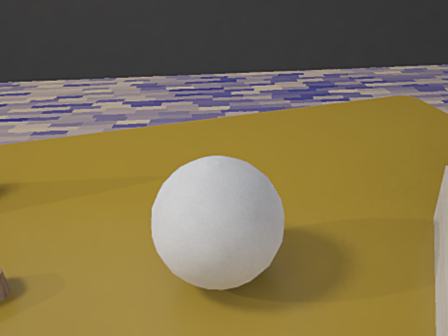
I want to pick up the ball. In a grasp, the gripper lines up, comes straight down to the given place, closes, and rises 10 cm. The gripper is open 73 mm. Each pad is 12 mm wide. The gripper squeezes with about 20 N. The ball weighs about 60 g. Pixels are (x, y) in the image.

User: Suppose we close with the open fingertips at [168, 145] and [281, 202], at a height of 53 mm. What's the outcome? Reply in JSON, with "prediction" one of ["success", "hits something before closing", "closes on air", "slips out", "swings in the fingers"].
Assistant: {"prediction": "slips out"}
